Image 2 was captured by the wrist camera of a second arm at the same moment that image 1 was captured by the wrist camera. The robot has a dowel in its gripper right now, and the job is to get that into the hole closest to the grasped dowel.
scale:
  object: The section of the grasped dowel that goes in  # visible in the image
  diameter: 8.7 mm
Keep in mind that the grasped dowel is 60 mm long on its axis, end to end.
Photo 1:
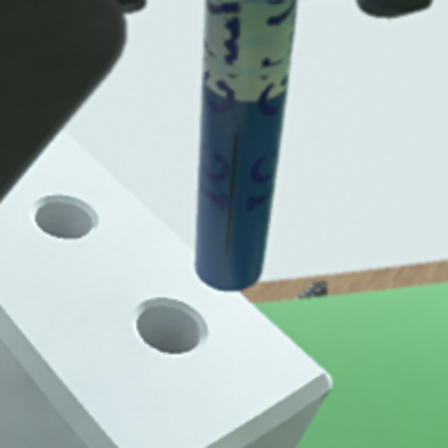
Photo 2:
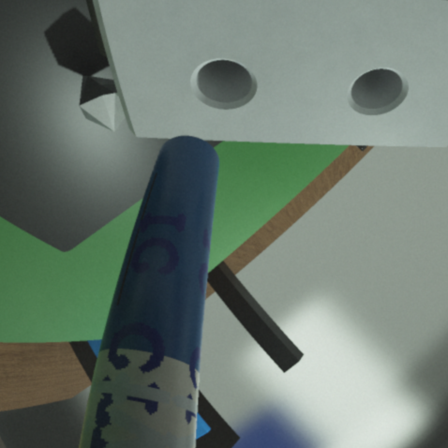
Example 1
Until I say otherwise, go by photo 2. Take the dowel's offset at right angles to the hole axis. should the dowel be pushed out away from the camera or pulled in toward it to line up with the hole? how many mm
pulled in toward the camera, 3 mm
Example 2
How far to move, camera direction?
3 mm toward the camera.
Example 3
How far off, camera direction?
3 mm too far from the camera.
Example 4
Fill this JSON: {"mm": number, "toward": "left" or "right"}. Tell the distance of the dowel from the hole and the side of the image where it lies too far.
{"mm": 3, "toward": "left"}
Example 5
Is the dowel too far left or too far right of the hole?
left
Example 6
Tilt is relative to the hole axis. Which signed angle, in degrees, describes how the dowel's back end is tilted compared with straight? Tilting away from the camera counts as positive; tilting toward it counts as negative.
-16°
